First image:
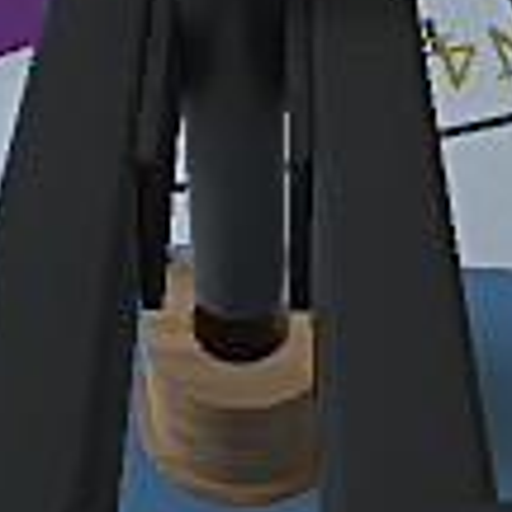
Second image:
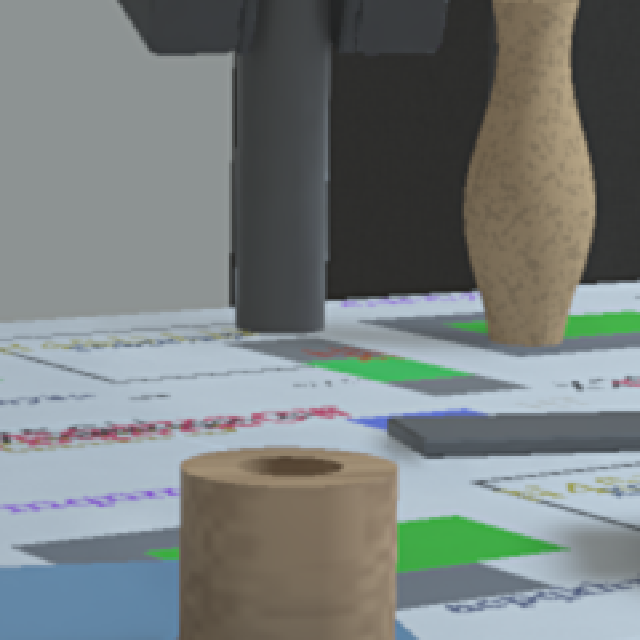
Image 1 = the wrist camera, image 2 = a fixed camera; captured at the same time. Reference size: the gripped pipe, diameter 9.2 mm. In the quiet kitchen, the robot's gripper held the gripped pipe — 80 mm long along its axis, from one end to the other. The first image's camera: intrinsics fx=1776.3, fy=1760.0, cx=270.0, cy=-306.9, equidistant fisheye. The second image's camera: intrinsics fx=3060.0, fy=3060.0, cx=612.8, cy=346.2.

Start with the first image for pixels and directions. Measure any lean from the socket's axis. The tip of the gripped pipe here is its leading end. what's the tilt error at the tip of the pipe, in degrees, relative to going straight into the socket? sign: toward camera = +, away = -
+2°
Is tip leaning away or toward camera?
toward
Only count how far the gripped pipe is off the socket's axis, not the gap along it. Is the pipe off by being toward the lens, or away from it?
Toward the lens, 3.6 mm.
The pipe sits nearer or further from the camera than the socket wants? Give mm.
Nearer, 3.6 mm.
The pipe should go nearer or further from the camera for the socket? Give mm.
Further, 3.6 mm.
